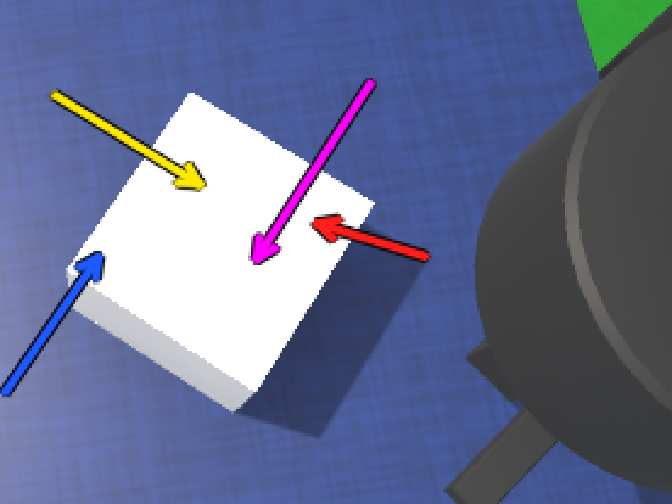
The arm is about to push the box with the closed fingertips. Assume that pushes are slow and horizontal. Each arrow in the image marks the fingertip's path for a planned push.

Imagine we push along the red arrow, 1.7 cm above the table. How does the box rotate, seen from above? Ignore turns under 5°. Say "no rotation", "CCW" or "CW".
CCW

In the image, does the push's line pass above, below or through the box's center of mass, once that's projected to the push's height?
Above it

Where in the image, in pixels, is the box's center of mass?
(212, 257)

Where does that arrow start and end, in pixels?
From (425, 256) to (317, 223)
